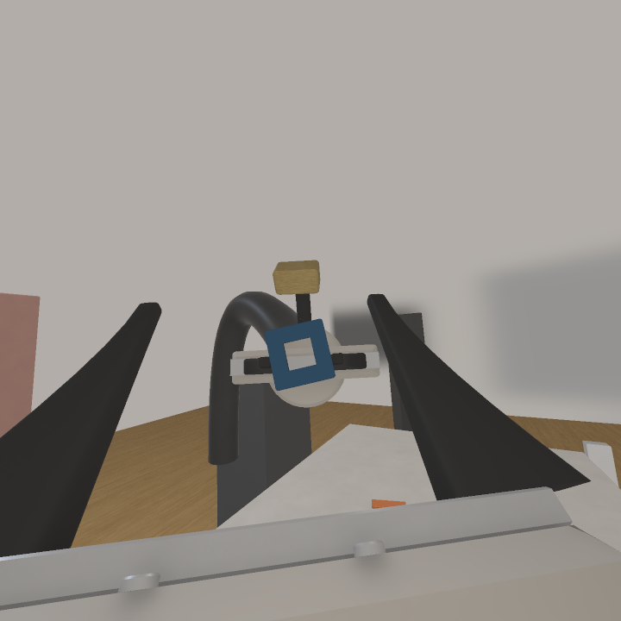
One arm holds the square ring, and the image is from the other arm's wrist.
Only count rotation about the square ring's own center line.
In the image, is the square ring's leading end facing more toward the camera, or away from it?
Toward
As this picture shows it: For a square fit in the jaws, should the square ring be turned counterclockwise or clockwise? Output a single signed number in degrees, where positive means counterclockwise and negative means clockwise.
-10
